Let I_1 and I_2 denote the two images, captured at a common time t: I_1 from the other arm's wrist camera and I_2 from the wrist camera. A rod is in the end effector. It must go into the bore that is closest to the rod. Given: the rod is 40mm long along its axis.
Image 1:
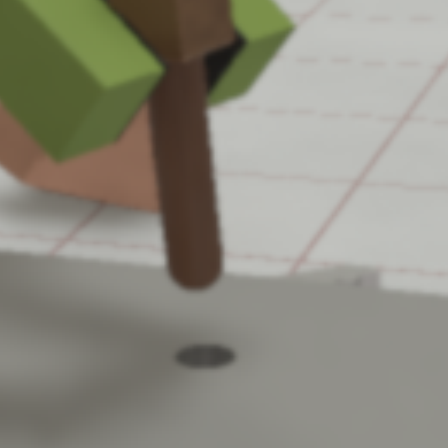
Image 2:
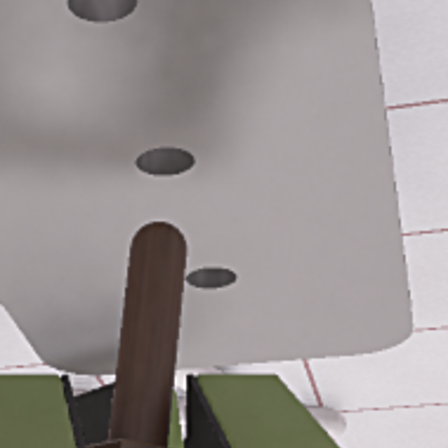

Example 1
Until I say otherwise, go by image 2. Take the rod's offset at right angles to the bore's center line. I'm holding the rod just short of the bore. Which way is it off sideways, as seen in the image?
Left.

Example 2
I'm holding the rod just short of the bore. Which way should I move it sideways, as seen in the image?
Right.

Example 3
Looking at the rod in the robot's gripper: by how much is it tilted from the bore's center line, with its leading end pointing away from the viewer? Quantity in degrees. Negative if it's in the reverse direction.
1

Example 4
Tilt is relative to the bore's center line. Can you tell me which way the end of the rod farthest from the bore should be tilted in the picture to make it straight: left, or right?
Right

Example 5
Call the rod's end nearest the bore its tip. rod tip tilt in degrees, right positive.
7
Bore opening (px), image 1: (205,356)
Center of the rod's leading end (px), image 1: (198,288)
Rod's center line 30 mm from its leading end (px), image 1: (167,18)
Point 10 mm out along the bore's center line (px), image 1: (203,269)
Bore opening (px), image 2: (165,161)
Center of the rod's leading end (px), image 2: (161,225)
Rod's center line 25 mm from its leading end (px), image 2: (138,437)
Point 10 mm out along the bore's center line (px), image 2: (167,241)
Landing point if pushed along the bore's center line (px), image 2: (159,160)
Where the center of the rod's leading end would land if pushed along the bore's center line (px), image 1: (200,358)

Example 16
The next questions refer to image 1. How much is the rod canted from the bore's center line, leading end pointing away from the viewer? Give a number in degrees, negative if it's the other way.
5
